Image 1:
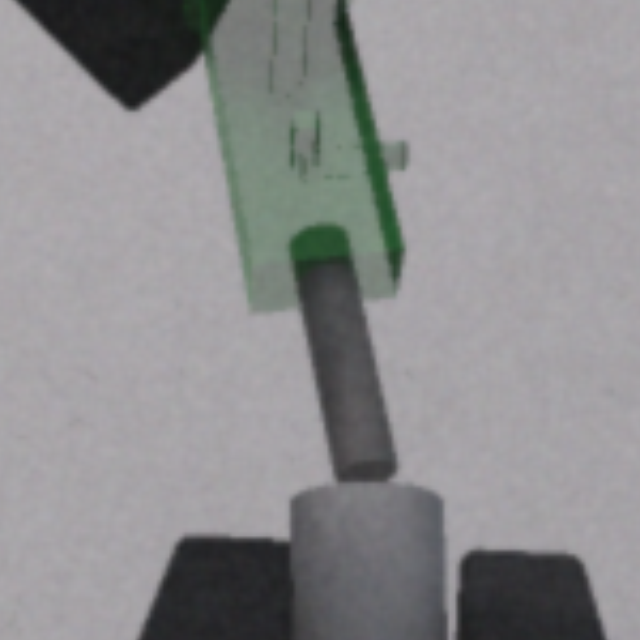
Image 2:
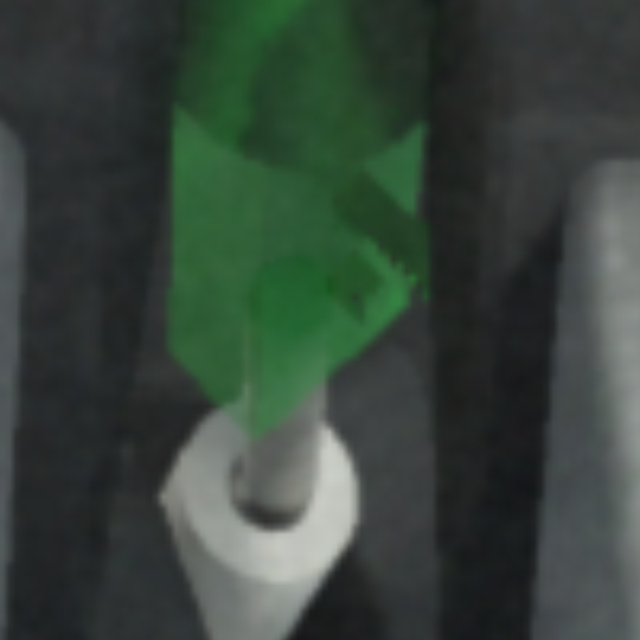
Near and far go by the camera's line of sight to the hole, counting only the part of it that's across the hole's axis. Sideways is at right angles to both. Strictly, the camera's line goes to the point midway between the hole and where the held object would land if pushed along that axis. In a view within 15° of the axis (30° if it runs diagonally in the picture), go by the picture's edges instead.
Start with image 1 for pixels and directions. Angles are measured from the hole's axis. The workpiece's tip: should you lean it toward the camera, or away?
away
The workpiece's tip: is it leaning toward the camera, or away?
toward
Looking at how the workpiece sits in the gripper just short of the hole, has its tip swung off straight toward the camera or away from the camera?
Its tip has swung 9° toward the camera.
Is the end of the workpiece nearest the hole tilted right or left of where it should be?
right
